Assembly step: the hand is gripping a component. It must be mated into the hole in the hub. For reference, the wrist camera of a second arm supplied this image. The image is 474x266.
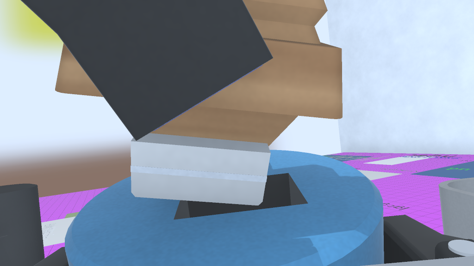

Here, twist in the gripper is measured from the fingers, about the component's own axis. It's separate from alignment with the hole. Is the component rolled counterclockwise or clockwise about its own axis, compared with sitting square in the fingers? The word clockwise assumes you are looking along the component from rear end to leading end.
Counterclockwise
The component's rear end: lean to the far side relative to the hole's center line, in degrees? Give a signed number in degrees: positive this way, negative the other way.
-11
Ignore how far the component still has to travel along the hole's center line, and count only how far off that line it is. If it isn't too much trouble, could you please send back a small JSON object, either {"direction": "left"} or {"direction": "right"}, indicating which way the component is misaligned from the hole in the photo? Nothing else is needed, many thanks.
{"direction": "left"}
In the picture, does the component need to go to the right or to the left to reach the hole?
It needs to go to the right.
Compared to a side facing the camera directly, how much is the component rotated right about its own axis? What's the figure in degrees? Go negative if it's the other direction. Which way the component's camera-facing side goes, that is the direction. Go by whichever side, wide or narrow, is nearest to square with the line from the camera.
-1
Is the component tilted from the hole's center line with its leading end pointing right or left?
Left
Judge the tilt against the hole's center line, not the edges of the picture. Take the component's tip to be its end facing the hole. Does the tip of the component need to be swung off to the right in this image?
Yes.
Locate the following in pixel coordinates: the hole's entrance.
[238, 193]
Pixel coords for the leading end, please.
[200, 180]
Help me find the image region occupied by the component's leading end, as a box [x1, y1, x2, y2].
[135, 159, 258, 205]
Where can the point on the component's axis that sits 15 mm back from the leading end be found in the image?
[206, 112]
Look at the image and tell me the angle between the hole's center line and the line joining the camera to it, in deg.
67°
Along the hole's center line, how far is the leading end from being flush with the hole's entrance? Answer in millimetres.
3.9 mm
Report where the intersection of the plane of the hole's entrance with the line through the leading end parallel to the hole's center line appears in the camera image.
[202, 197]
